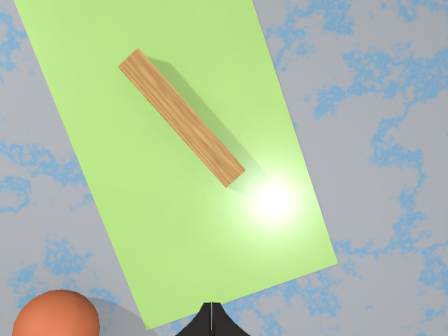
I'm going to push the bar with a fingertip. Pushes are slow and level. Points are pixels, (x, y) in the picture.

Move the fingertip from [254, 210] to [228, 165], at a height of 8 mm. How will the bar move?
It slides along with almost no turn.
